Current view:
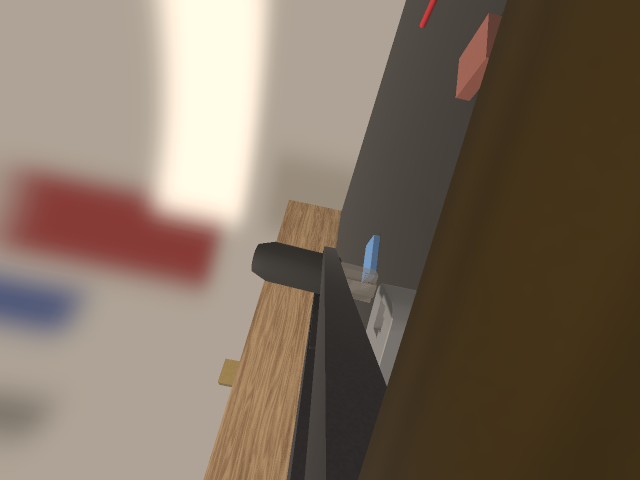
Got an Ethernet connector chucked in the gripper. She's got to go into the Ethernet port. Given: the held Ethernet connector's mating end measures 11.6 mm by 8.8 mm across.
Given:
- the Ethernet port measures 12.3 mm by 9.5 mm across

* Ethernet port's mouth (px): (379, 318)
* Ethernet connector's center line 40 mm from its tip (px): (275, 262)
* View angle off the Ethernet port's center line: 74.2°
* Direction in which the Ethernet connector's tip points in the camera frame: [0.97, 0.24, 0.00]
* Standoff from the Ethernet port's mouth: 4.1 mm
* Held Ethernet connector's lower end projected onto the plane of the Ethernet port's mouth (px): (383, 288)
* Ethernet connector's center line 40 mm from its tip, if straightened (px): (274, 266)
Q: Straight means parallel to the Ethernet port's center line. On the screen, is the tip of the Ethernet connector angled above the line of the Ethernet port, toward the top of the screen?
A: No
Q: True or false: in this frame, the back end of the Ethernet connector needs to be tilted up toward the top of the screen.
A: False
